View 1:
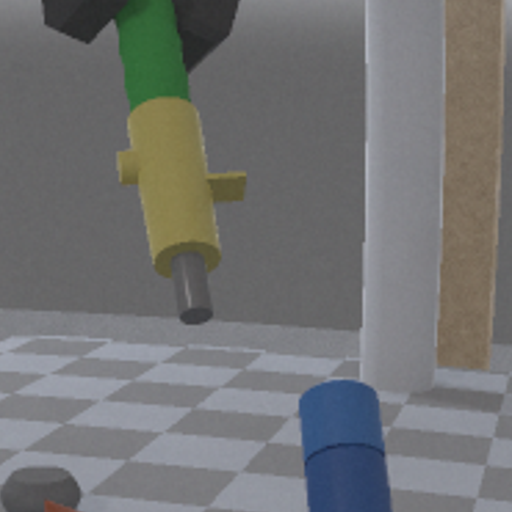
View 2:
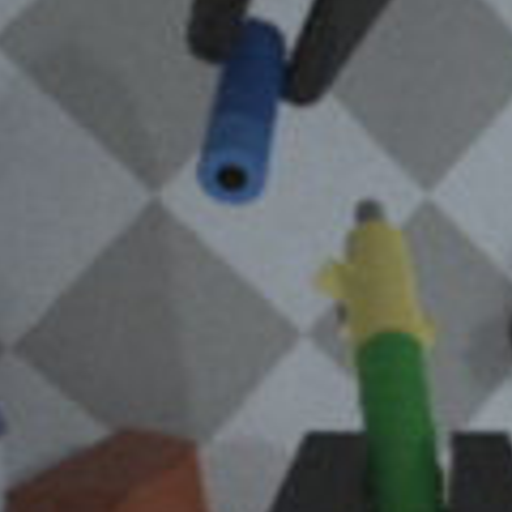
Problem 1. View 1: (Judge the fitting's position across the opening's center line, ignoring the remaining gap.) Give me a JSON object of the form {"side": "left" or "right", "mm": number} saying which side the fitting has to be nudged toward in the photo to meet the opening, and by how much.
{"side": "right", "mm": 17.3}
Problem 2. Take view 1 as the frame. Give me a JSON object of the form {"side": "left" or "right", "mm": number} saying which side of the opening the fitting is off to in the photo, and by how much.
{"side": "left", "mm": 17.3}
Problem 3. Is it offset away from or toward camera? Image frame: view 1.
Toward
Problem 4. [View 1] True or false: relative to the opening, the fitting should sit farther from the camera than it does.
True
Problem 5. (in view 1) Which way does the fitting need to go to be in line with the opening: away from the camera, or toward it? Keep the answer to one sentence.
It needs to go away from the camera.
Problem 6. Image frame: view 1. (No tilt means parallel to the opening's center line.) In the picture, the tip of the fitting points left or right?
right
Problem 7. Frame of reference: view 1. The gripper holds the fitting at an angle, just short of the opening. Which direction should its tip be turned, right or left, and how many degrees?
Left, 5 degrees
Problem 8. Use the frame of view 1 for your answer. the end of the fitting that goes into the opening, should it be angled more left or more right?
left
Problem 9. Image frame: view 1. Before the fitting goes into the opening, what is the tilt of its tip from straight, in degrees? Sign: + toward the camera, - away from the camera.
-4°
